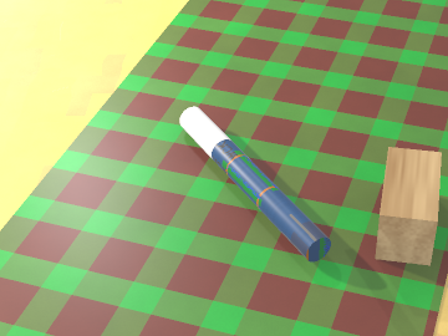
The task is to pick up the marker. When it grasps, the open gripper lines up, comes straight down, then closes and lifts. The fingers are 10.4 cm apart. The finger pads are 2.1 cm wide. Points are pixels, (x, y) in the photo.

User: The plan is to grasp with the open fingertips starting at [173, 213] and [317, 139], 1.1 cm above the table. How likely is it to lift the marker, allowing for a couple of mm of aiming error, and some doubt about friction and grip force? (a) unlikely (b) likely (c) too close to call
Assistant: c
